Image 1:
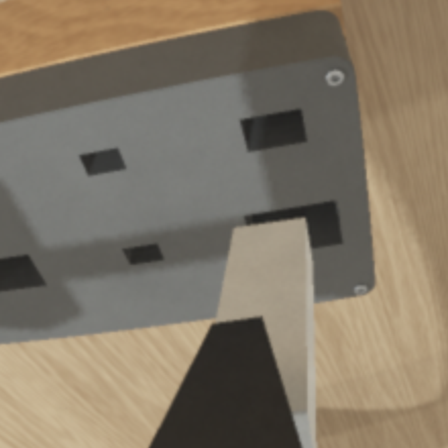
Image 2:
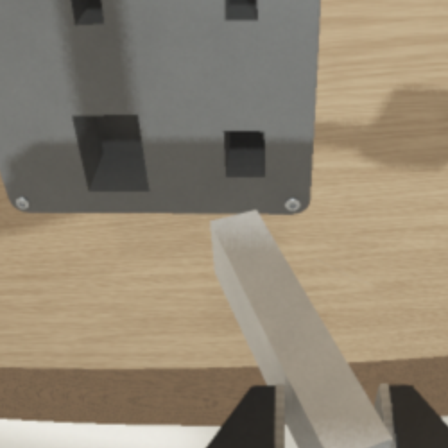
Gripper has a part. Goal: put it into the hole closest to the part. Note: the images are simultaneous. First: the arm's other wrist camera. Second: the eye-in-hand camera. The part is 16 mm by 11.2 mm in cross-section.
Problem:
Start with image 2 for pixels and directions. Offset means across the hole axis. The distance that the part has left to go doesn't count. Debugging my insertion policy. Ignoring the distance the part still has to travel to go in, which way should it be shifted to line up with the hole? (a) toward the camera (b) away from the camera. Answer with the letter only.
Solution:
b
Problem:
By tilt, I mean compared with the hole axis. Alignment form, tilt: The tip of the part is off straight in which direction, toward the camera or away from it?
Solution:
The tip is off straight by 4.7° away from the camera.
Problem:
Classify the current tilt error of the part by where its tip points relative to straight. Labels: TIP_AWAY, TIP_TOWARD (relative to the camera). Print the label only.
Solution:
TIP_AWAY
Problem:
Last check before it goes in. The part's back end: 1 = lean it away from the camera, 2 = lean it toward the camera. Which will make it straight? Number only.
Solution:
1
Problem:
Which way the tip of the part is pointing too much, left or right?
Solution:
It points too much to the left.
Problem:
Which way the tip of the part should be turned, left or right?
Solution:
It should be turned to the right.
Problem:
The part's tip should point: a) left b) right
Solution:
b
